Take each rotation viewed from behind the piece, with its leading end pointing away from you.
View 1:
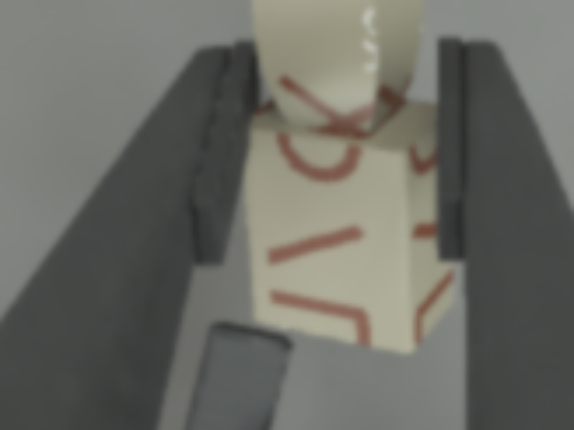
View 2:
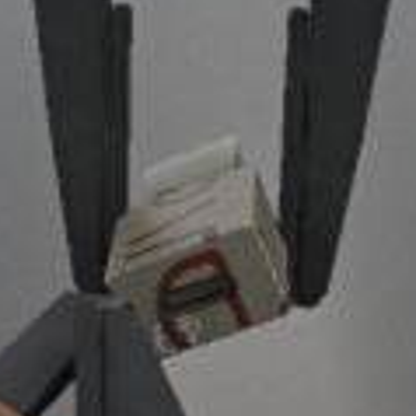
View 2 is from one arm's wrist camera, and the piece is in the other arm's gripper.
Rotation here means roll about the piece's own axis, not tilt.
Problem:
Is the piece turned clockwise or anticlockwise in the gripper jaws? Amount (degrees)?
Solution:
23° clockwise
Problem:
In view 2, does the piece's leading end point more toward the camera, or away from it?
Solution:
toward
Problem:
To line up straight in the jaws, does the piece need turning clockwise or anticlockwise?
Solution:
anticlockwise
